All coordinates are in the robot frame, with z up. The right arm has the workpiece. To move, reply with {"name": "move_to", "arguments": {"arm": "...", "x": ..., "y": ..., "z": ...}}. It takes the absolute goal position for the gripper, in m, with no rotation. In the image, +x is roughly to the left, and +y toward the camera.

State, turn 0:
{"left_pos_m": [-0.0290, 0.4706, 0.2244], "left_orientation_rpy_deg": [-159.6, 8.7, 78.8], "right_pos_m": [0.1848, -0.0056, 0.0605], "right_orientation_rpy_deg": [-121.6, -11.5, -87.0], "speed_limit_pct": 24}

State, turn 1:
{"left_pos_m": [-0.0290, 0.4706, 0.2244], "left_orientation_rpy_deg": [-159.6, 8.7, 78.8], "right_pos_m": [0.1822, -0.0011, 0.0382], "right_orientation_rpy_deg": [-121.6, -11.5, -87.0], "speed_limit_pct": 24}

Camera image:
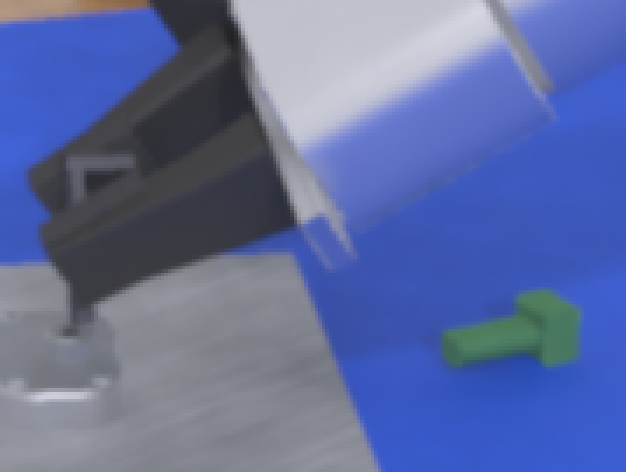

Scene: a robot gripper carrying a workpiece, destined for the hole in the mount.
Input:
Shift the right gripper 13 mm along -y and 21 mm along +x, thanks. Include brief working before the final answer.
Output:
Now at [0.1822, -0.0011, 0.0382]
Move by [0.0210, -0.0130, 0.0000]
x: 0.1822 + 0.0210 = 0.2032
y: -0.0011 - 0.0130 = -0.0141
z: 0.0382 + 0.0000 = 0.0382
Final answer: {"name": "move_to", "arguments": {"arm": "right", "x": 0.2032, "y": -0.0141, "z": 0.0382}}
